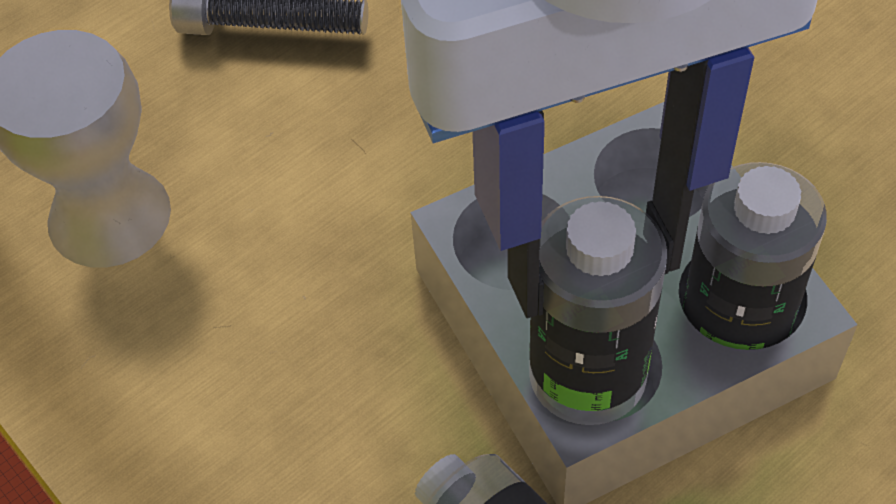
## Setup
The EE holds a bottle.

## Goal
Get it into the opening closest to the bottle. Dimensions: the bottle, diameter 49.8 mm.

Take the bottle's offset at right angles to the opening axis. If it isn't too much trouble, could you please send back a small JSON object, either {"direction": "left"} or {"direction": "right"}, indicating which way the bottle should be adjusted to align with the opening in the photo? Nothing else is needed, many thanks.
{"direction": "right"}

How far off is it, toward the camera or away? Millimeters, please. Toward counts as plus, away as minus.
+8.1 mm

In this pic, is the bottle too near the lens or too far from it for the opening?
Too near

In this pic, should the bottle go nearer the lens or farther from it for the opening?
Farther
